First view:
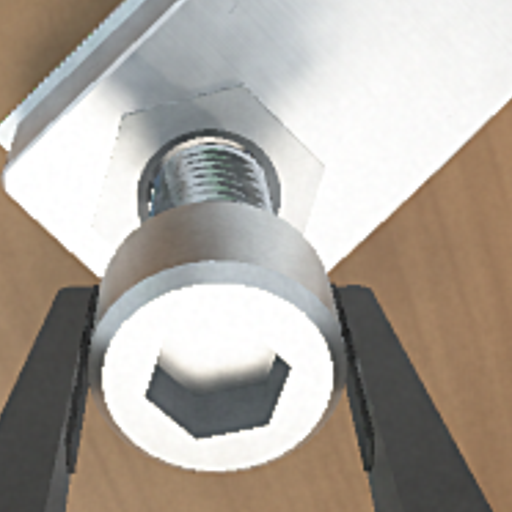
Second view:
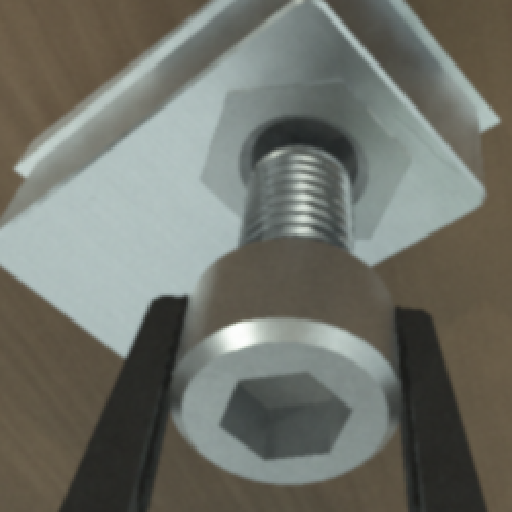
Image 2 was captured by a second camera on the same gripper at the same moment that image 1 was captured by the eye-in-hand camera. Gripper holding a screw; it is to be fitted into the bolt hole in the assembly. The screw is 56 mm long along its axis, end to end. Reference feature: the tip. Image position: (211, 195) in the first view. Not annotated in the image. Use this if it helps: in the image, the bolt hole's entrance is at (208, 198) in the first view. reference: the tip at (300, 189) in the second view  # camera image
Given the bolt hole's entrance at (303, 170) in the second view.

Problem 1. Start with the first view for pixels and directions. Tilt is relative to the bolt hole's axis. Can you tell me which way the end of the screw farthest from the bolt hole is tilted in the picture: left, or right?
Left

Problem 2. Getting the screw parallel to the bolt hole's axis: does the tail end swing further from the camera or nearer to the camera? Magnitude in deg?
nearer, 3°

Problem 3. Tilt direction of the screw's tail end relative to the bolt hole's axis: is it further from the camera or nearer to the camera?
further

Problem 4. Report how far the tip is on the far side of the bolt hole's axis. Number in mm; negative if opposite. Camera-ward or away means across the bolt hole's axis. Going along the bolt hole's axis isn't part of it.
-1.7

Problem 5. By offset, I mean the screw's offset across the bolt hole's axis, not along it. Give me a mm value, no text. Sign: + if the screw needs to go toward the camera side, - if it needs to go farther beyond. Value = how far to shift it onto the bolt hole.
-1.7
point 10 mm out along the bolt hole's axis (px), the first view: (214, 219)
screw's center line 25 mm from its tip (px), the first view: (213, 264)
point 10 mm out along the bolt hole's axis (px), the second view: (296, 202)
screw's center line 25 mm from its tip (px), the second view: (294, 272)
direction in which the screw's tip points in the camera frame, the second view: [0.01, -0.57, 0.82]
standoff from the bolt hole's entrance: 3.5 mm
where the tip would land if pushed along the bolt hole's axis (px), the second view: (302, 178)
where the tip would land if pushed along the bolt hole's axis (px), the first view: (209, 189)
